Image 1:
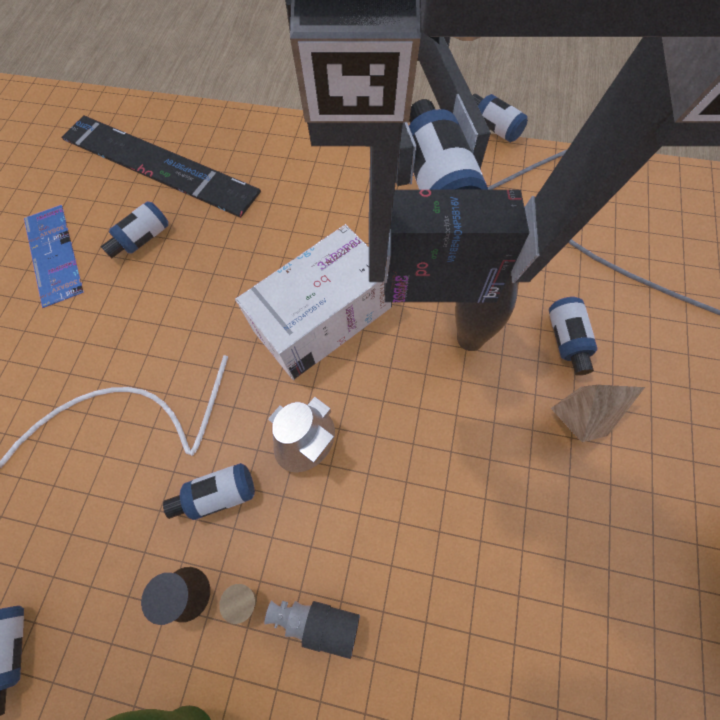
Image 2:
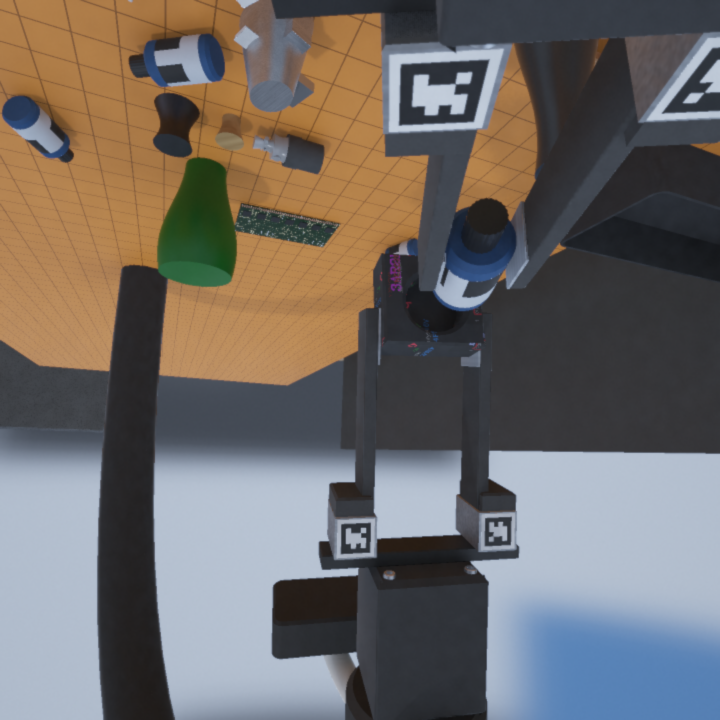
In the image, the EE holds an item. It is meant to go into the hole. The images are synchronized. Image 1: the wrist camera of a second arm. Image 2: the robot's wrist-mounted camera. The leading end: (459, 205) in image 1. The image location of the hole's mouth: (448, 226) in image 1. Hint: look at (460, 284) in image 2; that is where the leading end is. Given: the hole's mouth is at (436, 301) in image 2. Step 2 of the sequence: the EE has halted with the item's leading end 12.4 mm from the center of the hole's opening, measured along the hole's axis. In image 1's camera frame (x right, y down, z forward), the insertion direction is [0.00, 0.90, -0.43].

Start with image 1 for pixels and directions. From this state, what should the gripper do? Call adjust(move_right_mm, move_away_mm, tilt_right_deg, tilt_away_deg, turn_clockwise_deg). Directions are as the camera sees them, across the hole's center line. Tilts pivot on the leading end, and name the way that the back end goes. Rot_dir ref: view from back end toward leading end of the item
adjust(-4.8, -3.8, 13, 5, 0)
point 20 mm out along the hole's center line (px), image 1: (444, 184)
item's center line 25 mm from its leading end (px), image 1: (439, 157)
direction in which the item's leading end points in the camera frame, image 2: [0.05, 0.22, 0.97]
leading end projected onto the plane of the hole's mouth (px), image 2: (449, 295)
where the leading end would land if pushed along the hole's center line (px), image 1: (462, 231)
